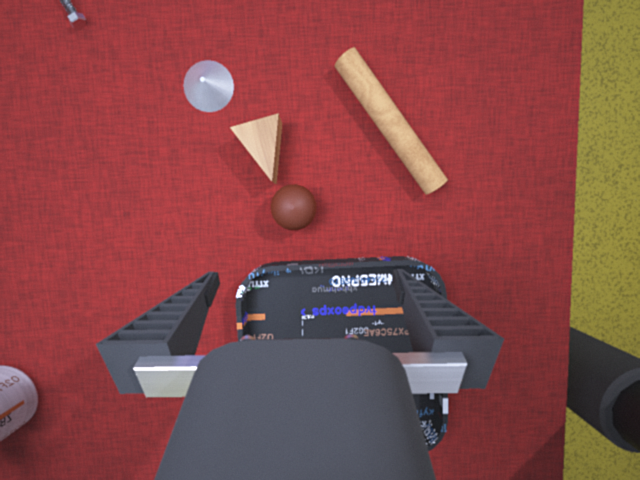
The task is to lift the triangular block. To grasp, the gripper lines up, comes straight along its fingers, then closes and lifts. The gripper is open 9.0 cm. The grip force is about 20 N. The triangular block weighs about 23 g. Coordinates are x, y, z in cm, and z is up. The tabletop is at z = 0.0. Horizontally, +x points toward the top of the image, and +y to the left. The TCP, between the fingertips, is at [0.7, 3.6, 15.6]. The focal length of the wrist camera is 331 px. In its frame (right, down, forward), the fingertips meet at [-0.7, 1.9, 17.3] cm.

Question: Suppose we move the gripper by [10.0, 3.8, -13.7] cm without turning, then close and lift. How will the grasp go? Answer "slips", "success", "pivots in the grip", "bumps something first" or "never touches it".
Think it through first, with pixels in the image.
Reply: Open fingertips: [219, 137] and [318, 136]
Their height above the table: 1.9 cm
Way in: clear.
The fingers overlap it by 1.6 cm from their tips.
Width at the pads: 3.4 cm
Once gripped, the pads press on it about 20° from head-on.
Weight: about 23 g
Center of mass: [263, 144]
The pads can hold that.
Answer: success
